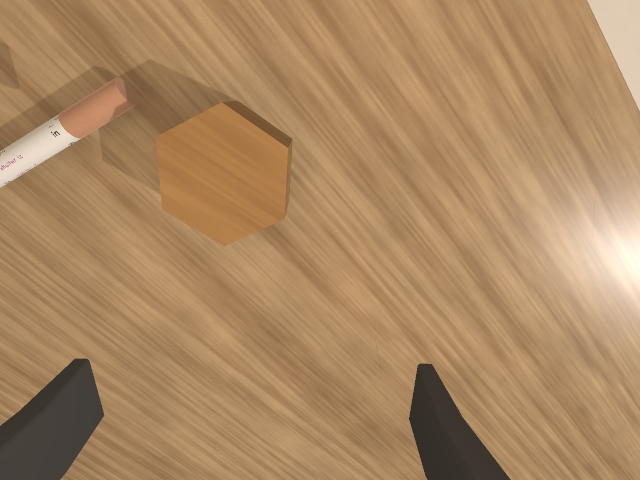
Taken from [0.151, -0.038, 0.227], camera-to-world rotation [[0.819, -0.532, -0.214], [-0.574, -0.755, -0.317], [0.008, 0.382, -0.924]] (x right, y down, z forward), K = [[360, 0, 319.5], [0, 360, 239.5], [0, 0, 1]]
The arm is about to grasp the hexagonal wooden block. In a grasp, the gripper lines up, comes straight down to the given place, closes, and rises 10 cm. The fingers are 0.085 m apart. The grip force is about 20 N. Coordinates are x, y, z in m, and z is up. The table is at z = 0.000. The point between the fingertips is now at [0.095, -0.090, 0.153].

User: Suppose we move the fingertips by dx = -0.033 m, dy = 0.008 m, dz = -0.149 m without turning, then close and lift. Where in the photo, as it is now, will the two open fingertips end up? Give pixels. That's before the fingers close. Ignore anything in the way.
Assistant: [180, 231] and [309, 234]

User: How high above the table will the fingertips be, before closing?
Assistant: 0.004 m

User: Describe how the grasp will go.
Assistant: A finger catches its edge, and pushes it aside.
